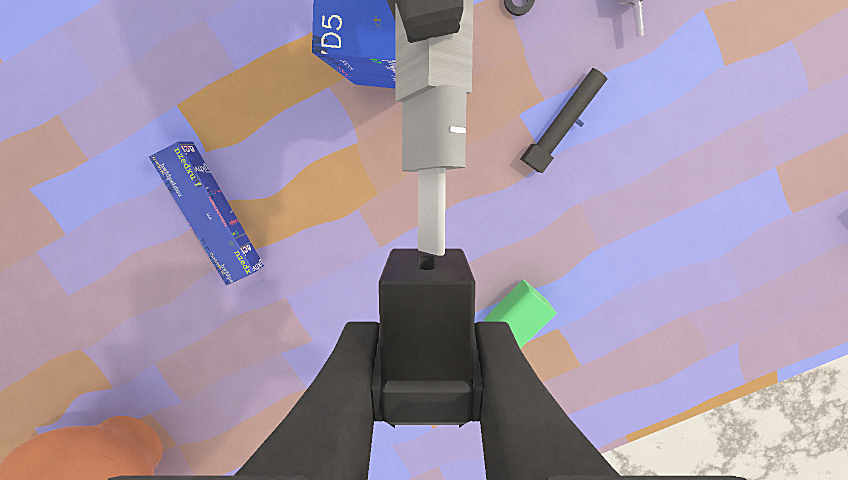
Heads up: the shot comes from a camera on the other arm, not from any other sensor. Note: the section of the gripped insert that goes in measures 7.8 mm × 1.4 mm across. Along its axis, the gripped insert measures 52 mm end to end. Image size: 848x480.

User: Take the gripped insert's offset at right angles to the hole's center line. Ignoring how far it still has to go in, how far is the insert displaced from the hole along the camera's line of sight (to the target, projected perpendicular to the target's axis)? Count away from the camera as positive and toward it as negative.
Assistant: +2.9 mm

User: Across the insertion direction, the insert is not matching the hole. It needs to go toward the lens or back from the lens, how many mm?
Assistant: Toward the lens, 2.9 mm.

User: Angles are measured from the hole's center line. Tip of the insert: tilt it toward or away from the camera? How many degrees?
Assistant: Away, 5.8°
